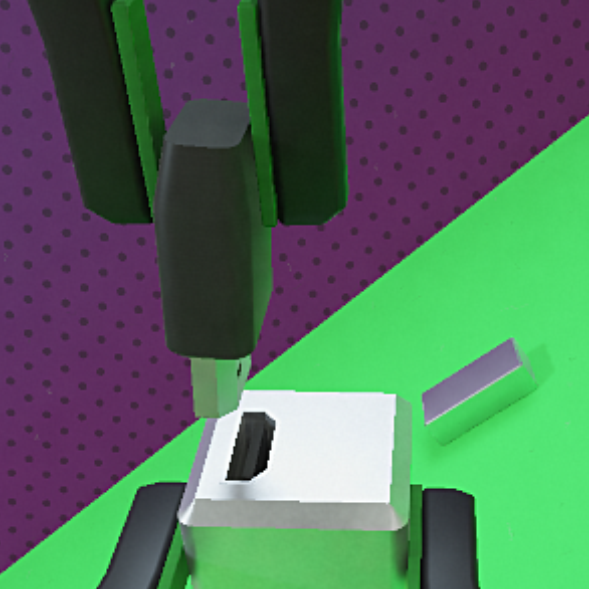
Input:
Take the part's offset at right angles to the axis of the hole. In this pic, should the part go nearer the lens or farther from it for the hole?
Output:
Farther

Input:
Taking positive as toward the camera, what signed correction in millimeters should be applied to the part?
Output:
-2.7 mm

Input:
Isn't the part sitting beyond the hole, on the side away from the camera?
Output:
No

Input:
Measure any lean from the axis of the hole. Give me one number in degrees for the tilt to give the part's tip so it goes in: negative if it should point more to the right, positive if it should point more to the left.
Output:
-4°

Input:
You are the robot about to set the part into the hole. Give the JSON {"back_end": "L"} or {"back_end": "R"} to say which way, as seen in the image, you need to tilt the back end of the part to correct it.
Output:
{"back_end": "L"}

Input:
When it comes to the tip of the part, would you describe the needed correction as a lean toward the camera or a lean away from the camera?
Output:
Away

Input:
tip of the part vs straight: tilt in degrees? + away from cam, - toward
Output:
-2°

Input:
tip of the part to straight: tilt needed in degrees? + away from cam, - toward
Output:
+2°

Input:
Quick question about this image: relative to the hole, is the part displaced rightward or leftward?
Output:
It's displaced leftward.

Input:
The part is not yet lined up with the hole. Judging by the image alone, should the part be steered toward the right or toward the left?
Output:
Toward the right
